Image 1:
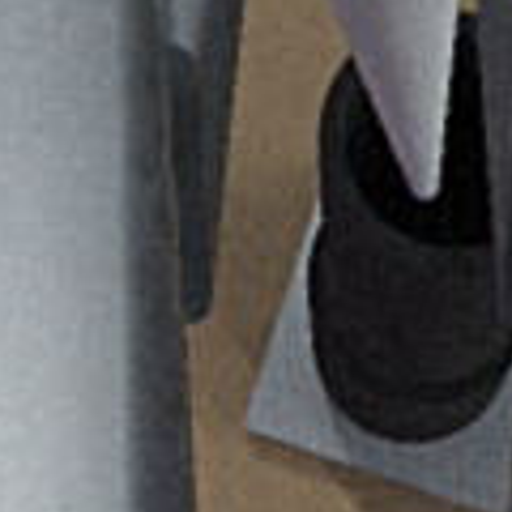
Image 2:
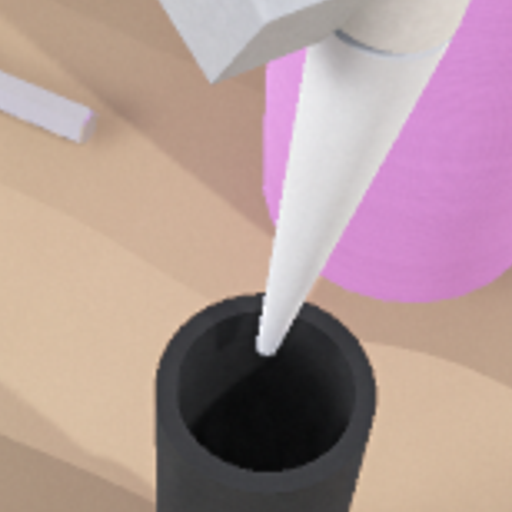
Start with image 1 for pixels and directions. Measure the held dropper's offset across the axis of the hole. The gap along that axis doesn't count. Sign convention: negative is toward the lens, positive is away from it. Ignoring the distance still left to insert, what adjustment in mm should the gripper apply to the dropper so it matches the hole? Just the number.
4

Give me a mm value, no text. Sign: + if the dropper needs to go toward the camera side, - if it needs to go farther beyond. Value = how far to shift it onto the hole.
-4

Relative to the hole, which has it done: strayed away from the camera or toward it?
toward

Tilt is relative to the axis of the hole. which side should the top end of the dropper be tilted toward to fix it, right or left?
right

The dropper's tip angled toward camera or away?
toward

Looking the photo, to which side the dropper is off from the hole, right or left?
Left

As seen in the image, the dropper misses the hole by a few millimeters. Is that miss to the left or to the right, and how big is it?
To the left, 2 mm
